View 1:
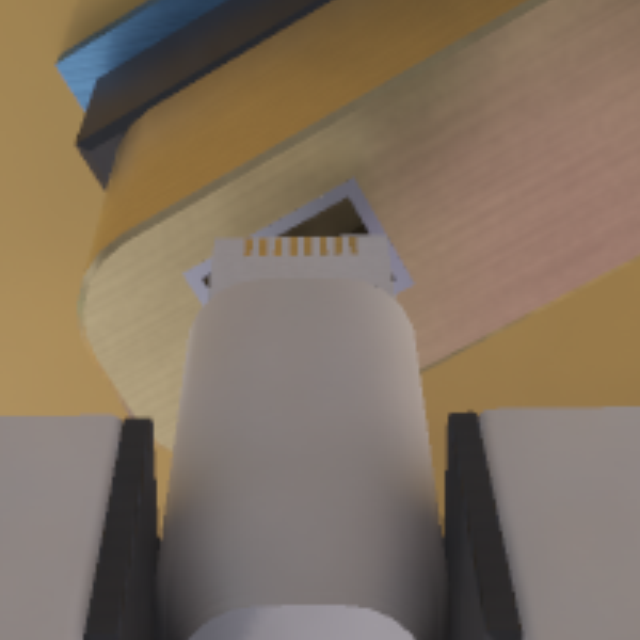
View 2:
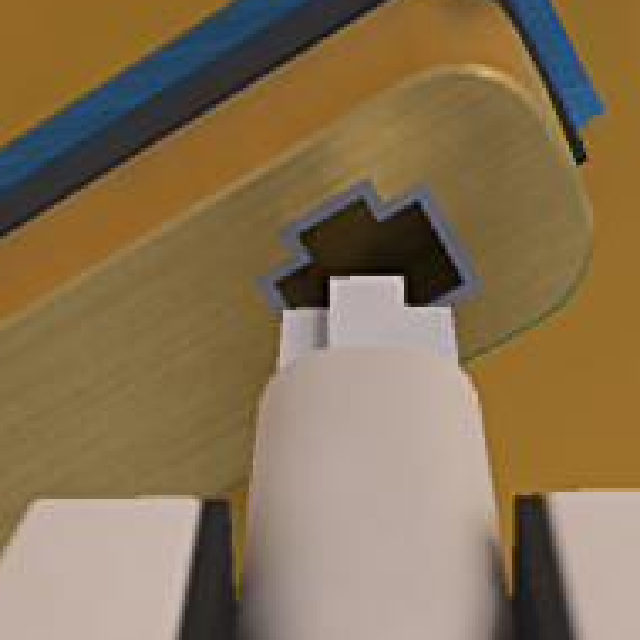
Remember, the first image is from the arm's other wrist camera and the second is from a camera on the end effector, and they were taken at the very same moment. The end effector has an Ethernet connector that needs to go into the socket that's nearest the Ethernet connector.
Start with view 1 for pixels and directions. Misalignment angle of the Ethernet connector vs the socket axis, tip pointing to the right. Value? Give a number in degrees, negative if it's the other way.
0.3
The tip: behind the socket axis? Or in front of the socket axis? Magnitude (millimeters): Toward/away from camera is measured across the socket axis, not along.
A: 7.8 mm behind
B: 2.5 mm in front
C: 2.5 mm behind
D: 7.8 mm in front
B
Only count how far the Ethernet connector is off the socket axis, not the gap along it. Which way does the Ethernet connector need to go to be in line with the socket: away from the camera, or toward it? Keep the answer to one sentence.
It needs to go away from the camera.
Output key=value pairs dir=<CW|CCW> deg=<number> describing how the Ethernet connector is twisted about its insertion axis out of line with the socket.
dir=CW deg=29.1
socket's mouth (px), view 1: (298, 278)
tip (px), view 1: (301, 282)
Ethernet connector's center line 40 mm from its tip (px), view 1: (301, 568)
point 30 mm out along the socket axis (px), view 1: (300, 461)
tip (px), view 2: (367, 351)
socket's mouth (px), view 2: (369, 283)
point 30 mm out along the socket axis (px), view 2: (370, 444)
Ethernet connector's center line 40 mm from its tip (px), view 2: (373, 627)
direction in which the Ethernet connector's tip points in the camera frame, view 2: [0.03, -0.52, 0.86]
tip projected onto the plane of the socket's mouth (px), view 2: (367, 316)
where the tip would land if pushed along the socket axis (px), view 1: (300, 244)
